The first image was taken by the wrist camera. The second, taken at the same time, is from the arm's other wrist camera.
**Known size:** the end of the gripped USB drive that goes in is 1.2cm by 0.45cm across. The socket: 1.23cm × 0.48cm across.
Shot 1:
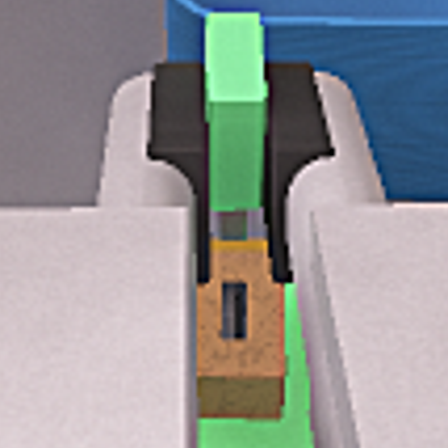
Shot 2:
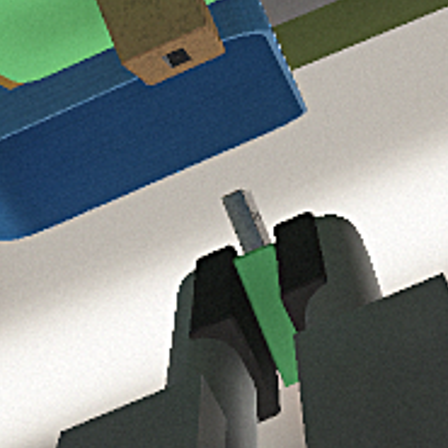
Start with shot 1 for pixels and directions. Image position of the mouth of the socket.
(234, 310)
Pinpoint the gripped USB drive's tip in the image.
(232, 211)
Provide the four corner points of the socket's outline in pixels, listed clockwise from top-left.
(221, 281), (247, 282), (247, 341), (220, 340)
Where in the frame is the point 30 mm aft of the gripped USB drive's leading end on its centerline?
(234, 90)
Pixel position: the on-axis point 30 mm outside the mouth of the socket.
(236, 210)
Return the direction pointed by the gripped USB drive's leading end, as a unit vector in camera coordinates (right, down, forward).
[0.01, 0.77, 0.64]
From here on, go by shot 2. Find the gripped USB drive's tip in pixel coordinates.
(236, 194)
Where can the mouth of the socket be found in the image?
(176, 58)
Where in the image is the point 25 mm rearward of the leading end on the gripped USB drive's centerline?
(284, 311)
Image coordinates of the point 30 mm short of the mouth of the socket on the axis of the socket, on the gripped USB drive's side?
(231, 191)
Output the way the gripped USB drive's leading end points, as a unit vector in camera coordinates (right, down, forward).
[-0.38, -0.91, 0.17]
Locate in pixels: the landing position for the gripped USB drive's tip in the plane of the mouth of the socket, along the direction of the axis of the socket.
(179, 56)
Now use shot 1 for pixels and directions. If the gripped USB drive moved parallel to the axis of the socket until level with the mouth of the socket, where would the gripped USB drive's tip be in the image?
(230, 314)
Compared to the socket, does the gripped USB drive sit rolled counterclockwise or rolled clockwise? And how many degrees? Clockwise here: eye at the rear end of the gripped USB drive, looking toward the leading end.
counterclockwise, 3°
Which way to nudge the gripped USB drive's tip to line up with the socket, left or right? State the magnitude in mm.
right, 0.7 mm
